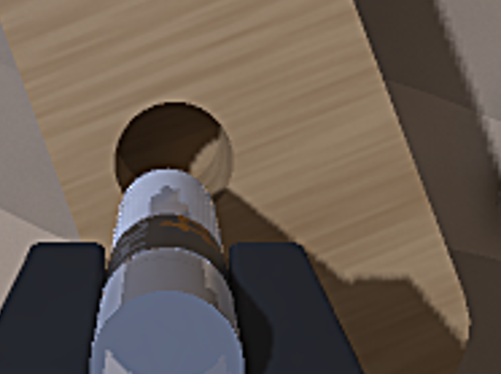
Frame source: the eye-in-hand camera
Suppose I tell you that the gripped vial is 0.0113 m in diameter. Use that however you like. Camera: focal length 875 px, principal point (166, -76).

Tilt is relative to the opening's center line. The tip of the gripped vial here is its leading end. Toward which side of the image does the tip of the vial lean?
Right
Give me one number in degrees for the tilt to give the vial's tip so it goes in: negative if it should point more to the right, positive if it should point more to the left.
+3°
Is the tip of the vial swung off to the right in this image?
Yes.
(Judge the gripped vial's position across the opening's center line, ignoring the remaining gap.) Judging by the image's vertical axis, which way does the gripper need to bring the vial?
Up
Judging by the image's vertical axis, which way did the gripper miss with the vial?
Down
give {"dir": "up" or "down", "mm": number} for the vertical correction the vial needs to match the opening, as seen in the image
{"dir": "up", "mm": 4.3}
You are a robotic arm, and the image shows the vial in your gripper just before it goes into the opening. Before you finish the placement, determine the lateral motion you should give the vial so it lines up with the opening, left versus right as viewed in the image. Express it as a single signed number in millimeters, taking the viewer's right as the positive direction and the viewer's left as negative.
+1.3 mm
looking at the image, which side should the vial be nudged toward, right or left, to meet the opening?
right
